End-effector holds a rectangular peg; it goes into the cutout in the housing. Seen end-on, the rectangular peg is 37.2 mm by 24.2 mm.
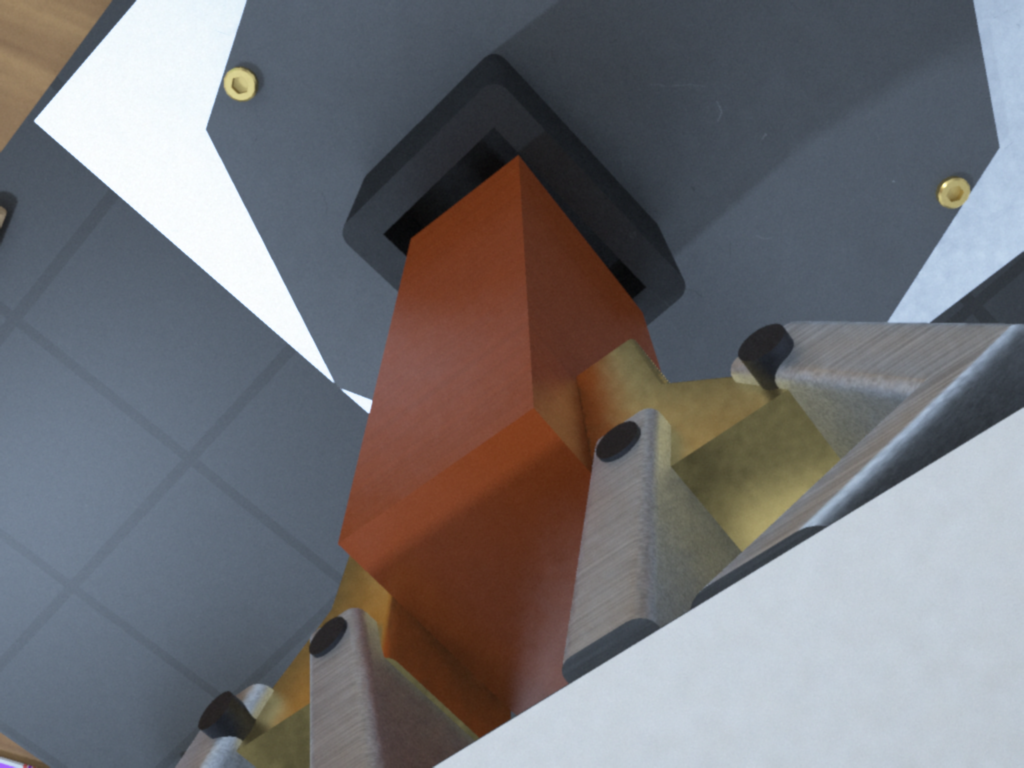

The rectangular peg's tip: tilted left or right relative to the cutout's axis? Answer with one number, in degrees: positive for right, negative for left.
0
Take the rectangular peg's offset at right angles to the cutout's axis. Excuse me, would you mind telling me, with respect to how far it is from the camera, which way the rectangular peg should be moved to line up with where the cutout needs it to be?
Nearer the camera
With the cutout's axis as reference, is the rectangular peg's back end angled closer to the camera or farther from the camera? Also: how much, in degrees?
0°
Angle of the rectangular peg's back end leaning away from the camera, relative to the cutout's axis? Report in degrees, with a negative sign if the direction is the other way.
0
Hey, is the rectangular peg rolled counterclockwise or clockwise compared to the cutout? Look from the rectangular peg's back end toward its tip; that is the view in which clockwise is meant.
Clockwise
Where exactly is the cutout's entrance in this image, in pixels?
x=516, y=261
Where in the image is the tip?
x=528, y=276
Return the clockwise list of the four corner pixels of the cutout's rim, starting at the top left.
x=382, y=234, x=493, y=127, x=646, y=287, x=536, y=380
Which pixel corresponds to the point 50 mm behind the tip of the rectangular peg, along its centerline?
x=537, y=402
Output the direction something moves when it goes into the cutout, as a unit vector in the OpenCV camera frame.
[-0.02, -0.44, 0.90]
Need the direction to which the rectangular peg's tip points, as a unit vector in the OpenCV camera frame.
[-0.01, -0.44, 0.90]
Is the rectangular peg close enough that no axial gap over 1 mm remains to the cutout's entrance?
No
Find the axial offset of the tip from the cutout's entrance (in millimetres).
3.1 mm
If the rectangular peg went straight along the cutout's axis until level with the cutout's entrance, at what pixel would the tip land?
x=528, y=270
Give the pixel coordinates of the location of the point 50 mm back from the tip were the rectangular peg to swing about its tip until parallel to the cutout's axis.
x=539, y=400
